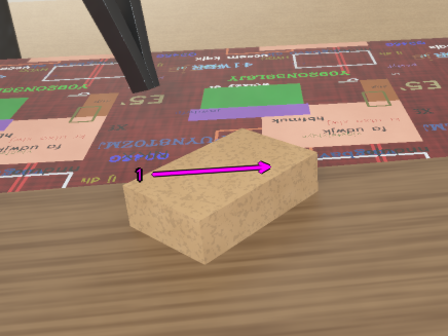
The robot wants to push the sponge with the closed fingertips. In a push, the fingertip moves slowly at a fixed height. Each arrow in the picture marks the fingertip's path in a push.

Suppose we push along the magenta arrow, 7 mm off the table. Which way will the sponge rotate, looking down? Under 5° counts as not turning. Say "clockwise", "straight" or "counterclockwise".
clockwise
